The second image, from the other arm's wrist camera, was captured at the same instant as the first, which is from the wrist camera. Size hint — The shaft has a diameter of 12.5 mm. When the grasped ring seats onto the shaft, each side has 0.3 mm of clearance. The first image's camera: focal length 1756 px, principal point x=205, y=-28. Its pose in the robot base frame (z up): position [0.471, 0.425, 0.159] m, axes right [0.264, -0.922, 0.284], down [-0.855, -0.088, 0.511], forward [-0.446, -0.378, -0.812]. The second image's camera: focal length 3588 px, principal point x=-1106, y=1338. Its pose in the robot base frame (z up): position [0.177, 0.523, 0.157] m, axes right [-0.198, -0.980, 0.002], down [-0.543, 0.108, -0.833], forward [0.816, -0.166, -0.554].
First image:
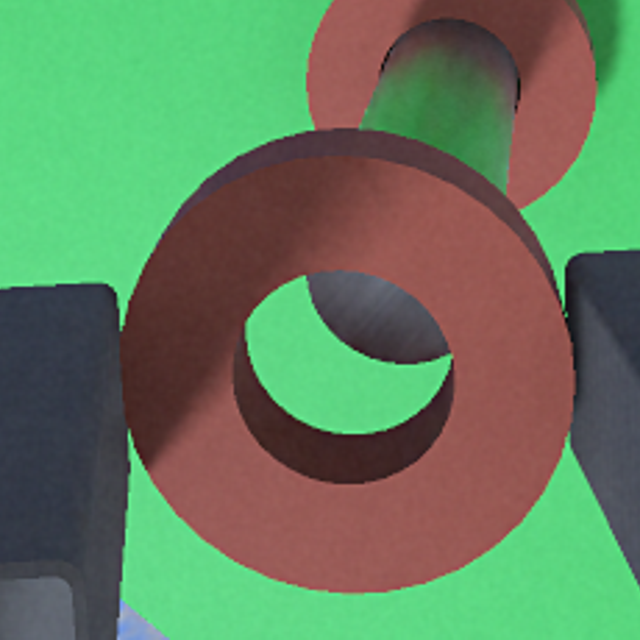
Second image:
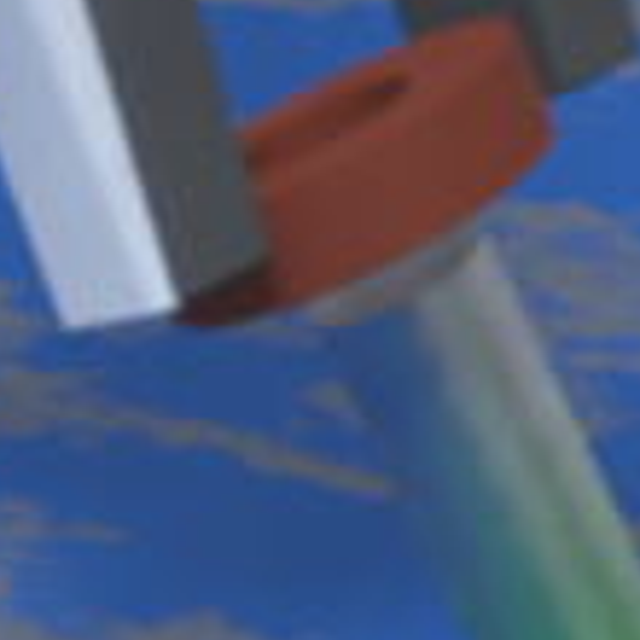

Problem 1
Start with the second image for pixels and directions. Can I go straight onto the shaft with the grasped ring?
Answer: No. Swing the grasped ring's back end 5 degrees to the near side, pivoting on its leading end. Move the grasped ring 0.8 mm right and 3.3 mm to the far side. Then slide it straight on.
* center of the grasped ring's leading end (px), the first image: x=349, y=334
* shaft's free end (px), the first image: x=399, y=274
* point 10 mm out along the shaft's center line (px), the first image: x=384, y=333
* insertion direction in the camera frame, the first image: [0.20, -0.18, 0.96]
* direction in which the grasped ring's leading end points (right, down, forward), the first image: [0.13, -0.13, 0.98]
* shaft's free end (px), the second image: x=395, y=273
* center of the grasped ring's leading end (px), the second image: x=359, y=227
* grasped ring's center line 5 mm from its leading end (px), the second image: x=330, y=163
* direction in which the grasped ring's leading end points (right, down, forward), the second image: [0.53, 0.80, 0.30]
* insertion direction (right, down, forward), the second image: [0.56, 0.74, 0.36]
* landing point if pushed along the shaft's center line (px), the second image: x=391, y=293
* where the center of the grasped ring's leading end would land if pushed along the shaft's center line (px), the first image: x=359, y=303
